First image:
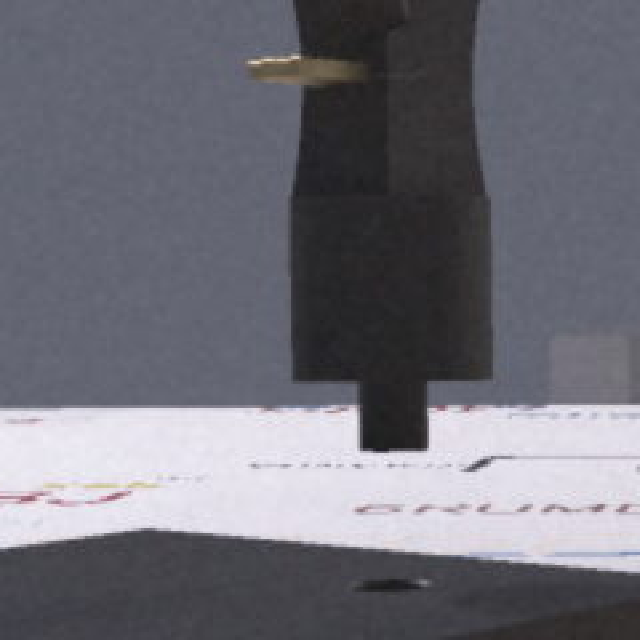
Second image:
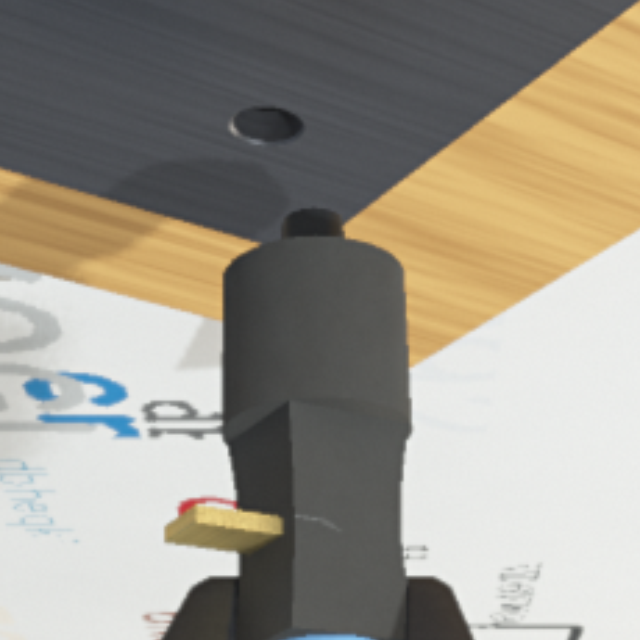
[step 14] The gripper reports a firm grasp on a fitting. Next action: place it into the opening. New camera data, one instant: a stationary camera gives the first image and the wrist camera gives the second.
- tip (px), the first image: [394, 451]
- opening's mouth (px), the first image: [389, 585]
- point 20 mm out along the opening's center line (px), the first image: [383, 315]
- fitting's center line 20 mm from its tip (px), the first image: [389, 185]
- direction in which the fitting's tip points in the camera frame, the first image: [0.01, 1.00, 0.04]
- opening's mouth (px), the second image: [267, 126]
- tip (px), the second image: [312, 222]
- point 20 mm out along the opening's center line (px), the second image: [254, 336]
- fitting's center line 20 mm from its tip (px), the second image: [317, 446]
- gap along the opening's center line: 10 mm
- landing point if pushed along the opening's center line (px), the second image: [316, 125]
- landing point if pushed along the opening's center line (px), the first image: [397, 577]
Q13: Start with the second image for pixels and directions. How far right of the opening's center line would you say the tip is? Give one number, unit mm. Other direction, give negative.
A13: 4
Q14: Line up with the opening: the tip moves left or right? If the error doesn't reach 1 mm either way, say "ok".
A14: left
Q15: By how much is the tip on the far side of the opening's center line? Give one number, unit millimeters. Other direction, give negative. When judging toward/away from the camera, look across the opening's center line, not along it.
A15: -1
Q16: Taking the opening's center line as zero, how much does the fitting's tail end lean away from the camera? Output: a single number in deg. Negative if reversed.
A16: 0
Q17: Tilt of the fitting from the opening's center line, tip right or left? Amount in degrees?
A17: 3 degrees left
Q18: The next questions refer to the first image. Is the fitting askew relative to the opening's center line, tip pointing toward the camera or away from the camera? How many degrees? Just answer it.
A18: 3 degrees toward
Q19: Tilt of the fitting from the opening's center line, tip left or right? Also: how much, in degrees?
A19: 0 degrees
